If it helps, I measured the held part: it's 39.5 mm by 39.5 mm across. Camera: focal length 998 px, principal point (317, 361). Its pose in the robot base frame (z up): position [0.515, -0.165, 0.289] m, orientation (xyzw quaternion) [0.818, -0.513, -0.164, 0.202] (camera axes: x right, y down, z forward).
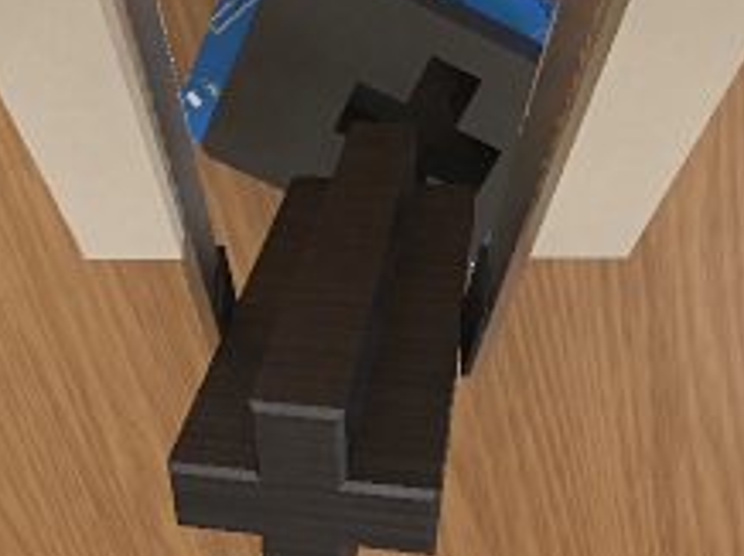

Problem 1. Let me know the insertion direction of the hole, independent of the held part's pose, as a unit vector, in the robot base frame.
[0.00, 0.00, -1.00]
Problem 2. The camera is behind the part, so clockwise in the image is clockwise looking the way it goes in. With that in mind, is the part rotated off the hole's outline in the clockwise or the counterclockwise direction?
It's rotated off in the counterclockwise direction.
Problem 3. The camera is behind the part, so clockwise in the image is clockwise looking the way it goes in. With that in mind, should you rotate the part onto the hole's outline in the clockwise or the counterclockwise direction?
Rotate it in the clockwise direction.
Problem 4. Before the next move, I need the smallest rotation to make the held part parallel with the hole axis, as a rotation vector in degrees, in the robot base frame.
[3, 10, 0]
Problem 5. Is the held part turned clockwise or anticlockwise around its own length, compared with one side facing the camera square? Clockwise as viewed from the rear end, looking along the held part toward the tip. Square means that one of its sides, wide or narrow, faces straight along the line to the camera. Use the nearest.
anticlockwise
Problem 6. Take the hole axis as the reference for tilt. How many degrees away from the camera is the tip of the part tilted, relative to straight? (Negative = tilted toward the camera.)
-7°
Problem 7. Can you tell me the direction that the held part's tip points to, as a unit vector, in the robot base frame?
[0.17, -0.06, -0.98]
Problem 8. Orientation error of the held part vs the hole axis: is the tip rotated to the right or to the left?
right
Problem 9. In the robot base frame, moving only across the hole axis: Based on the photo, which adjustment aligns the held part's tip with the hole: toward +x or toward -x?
+x
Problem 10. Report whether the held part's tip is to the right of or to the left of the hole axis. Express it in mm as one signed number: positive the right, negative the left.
-8
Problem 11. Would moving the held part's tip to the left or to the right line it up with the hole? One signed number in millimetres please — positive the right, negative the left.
+8
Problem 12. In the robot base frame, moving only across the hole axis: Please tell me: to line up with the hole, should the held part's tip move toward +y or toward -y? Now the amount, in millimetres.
6 mm -y
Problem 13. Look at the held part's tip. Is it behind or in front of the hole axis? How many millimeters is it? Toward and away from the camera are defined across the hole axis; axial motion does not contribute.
3 mm behind
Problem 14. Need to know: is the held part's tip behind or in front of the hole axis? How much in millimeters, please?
3 mm behind
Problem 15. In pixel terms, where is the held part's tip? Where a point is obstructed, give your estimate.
(384, 205)
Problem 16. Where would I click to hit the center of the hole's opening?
(417, 140)
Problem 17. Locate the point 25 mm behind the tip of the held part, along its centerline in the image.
(367, 265)
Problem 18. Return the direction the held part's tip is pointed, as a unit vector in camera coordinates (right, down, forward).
[0.18, -0.60, 0.78]
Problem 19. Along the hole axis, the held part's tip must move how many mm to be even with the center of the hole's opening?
Can't tell exactly at this size: about 25 to 52 mm. A closer look would settle it.
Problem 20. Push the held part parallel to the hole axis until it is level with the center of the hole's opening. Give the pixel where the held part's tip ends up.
(384, 154)
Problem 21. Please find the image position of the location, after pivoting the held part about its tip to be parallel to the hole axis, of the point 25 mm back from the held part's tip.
(383, 251)
